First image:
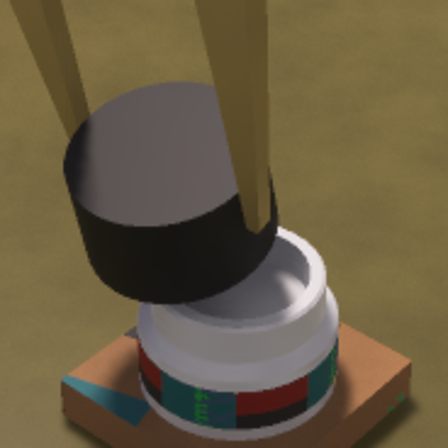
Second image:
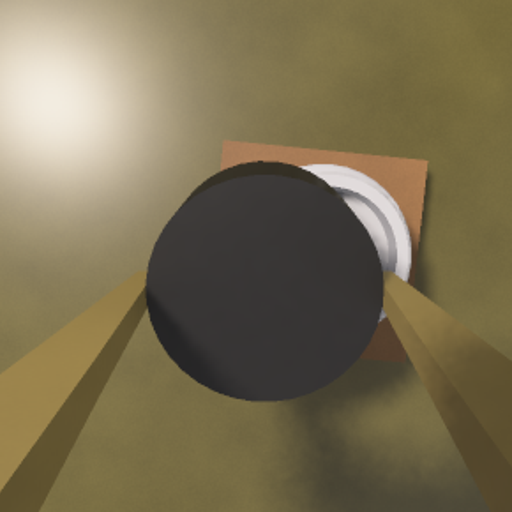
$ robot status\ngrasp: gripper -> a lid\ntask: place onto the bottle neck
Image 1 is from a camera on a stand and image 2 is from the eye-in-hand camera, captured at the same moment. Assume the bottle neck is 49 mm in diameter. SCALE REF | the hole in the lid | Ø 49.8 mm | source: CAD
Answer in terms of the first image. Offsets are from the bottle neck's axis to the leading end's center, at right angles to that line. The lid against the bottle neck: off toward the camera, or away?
away
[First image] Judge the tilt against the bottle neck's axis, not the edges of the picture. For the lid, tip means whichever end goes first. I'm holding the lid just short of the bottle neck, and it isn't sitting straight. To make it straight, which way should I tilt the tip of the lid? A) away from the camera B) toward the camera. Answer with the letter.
B
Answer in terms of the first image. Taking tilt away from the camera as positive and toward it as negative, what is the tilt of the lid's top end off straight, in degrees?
-10°
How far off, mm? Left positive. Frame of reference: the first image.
16 mm
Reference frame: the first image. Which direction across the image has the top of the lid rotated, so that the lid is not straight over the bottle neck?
Left
